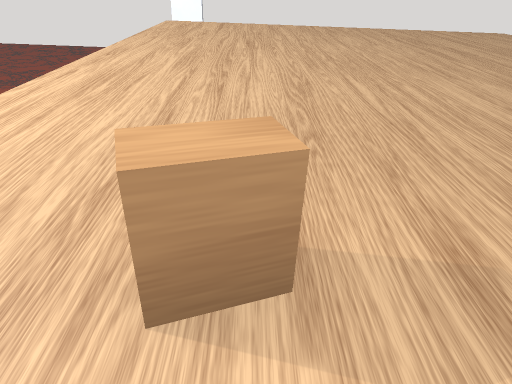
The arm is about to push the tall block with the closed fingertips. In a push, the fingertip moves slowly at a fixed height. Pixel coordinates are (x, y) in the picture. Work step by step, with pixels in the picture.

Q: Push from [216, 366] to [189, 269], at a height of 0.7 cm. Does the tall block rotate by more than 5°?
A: Center of mass: [211, 217]
Looking along the push, its line passes 1.0 cm left of the center of mass.
Pushing on the left turns it clockwise.
Answer: Yes
